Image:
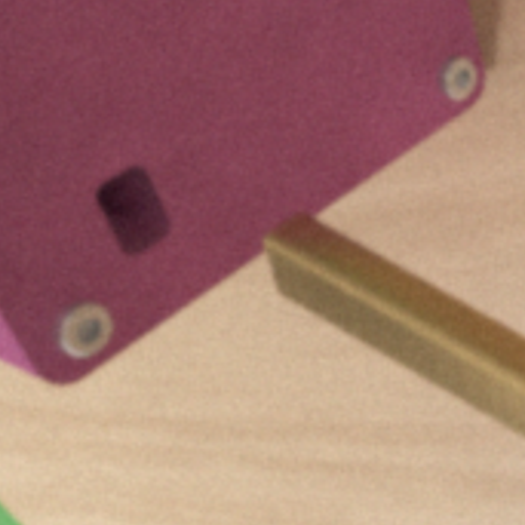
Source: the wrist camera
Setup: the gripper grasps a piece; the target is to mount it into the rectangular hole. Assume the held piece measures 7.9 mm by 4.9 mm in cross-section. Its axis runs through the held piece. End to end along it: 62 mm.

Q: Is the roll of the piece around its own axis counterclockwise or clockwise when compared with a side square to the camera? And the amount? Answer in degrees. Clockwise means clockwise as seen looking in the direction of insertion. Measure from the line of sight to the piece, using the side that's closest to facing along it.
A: 31.9 degrees clockwise
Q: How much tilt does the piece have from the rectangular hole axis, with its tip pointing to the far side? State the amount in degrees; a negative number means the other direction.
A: -6.7
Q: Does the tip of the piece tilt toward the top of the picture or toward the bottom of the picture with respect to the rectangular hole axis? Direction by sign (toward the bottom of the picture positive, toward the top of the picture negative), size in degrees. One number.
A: -7.5
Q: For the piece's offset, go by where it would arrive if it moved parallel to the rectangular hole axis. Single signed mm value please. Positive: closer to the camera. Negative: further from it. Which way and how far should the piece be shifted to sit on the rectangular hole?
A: -3.3
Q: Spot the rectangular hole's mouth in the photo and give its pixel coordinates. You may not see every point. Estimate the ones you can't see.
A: (134, 211)
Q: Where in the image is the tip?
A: (292, 253)
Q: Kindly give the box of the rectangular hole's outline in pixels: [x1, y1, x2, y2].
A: [91, 159, 175, 261]
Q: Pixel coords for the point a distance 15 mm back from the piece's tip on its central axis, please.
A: (417, 325)
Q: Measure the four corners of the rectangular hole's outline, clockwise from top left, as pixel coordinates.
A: (91, 190), (141, 159), (175, 230), (128, 261)
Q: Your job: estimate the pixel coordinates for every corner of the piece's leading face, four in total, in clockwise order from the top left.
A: (261, 236), (304, 207), (320, 270), (279, 298)
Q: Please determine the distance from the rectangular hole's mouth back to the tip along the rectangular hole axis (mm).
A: 24.1
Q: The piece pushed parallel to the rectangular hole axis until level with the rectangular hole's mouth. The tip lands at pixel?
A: (113, 185)
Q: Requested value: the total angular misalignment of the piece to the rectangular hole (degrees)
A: 10.0
